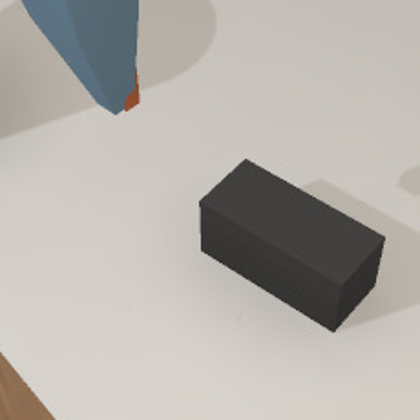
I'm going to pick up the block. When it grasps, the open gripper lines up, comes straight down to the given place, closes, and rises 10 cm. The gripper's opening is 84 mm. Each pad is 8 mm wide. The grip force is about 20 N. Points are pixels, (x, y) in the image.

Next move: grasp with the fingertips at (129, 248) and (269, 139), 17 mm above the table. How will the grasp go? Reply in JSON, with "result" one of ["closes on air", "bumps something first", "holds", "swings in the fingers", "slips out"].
{"result": "closes on air"}
